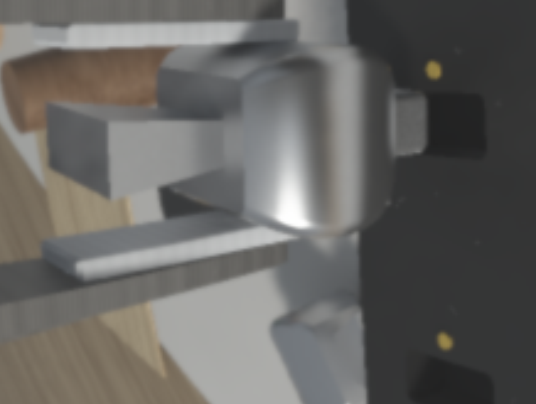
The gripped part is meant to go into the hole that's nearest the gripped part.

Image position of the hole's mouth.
x=437, y=124

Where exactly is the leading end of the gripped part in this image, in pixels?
x=385, y=115

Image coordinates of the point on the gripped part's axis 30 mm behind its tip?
x=163, y=139

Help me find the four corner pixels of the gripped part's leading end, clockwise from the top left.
x=348, y=83, x=426, y=92, x=426, y=150, x=348, y=135

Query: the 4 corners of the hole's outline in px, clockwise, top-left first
x=392, y=91, x=484, y=93, x=487, y=160, x=395, y=152

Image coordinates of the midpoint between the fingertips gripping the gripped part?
x=275, y=125

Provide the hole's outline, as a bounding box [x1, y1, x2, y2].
[392, 91, 487, 160]

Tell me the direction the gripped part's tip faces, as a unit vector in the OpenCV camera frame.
[0.78, -0.01, 0.63]

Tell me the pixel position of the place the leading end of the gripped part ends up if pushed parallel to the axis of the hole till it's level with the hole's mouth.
x=411, y=112

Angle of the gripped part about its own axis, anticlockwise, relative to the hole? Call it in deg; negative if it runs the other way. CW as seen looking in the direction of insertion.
-4

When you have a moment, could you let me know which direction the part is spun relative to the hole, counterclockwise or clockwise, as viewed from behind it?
Clockwise

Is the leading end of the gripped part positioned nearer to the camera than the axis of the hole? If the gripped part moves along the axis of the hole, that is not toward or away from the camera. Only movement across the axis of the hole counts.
no

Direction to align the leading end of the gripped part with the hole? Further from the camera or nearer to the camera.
nearer

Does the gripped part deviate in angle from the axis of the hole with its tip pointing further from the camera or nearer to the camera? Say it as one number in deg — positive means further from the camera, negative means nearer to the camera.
0

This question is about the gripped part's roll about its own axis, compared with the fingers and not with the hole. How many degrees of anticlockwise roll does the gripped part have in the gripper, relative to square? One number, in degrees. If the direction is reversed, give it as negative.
0

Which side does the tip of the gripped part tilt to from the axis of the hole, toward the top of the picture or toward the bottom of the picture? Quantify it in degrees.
0°

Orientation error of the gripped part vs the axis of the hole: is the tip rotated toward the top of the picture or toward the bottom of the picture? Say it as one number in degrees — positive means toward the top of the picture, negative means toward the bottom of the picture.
0

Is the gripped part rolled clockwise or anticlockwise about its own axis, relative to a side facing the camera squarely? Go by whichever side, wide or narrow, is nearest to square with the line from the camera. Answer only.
clockwise
